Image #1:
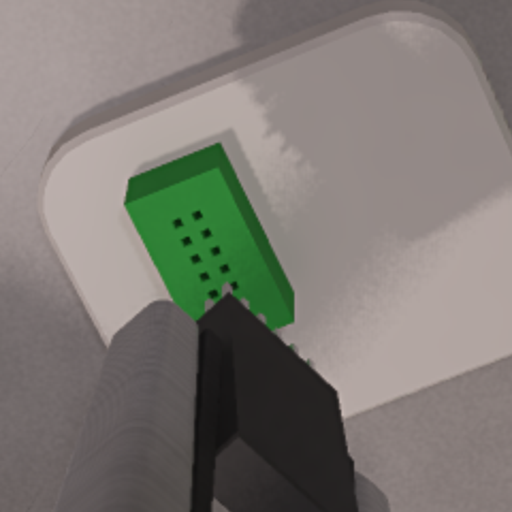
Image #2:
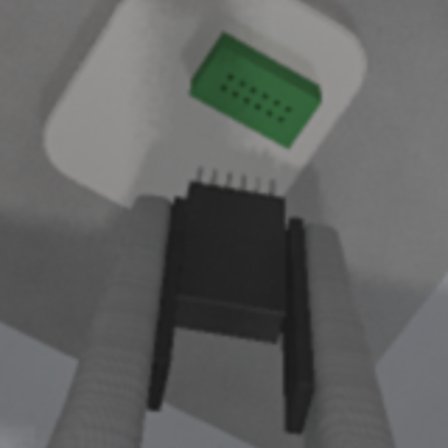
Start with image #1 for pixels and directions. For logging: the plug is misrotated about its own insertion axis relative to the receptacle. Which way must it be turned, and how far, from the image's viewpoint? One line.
clockwise 20 degrees

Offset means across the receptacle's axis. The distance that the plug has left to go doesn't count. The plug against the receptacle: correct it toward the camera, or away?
away

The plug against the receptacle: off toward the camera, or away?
toward the camera

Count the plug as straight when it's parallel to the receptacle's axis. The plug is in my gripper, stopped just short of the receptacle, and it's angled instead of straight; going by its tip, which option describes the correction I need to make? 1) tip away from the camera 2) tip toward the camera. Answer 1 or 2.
2

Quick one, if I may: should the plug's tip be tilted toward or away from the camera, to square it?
Toward

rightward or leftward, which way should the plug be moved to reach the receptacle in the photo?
leftward

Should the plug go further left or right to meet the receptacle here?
left

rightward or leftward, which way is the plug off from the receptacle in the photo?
rightward

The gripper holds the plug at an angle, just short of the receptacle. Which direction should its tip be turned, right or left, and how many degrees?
Right, 3 degrees

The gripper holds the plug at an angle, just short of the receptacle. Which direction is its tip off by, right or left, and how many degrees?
Left, 3 degrees
